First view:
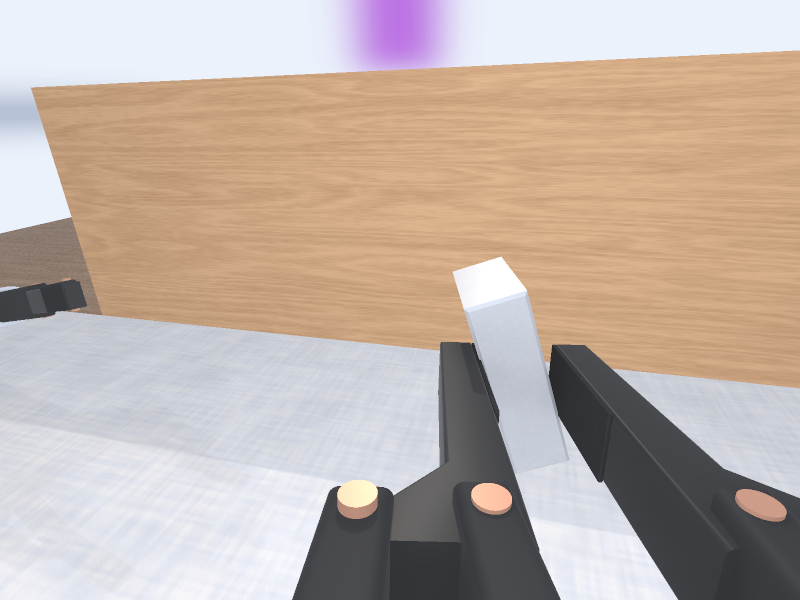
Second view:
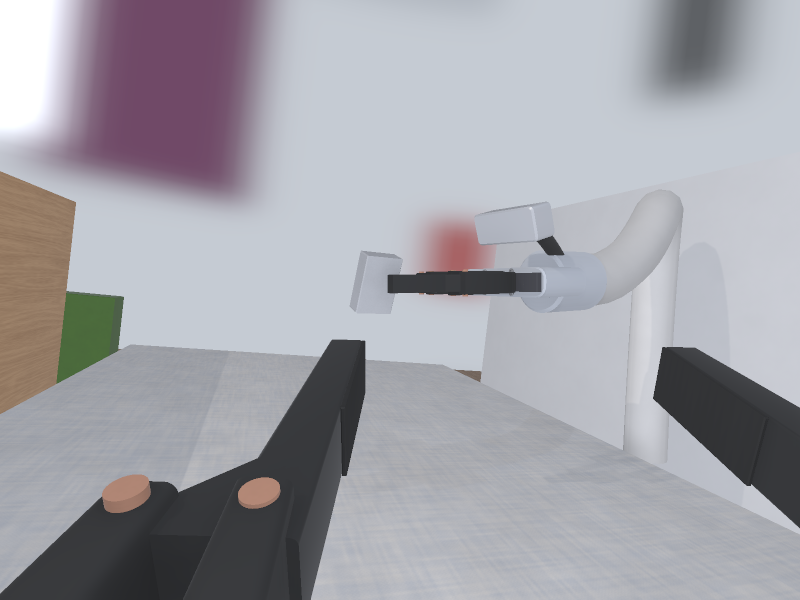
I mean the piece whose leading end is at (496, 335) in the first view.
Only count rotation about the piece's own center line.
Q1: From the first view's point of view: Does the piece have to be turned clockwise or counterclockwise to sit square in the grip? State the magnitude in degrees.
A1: clockwise, 19 degrees

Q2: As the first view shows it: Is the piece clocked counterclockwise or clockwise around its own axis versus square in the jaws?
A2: counterclockwise

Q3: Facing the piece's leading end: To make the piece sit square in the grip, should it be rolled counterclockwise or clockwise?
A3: counterclockwise
